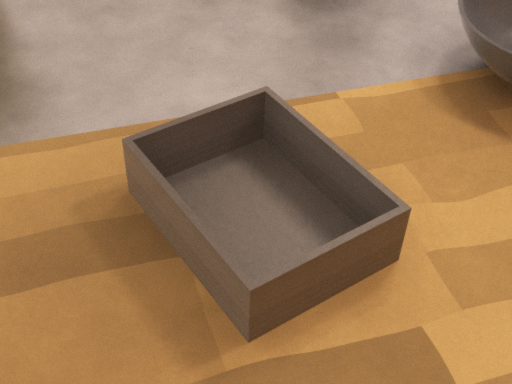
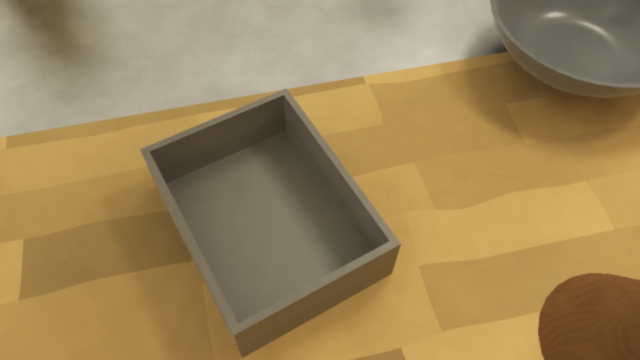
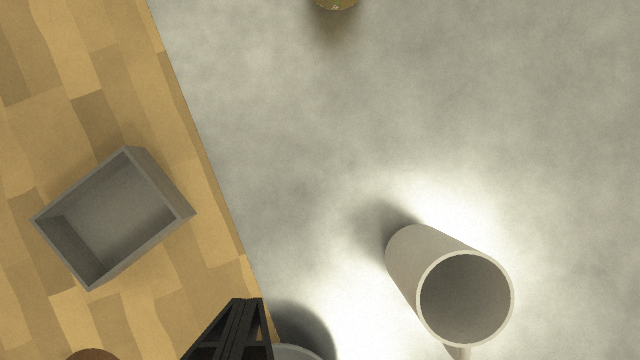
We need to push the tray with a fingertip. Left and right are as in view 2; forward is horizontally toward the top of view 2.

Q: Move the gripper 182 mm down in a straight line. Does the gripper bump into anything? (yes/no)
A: no
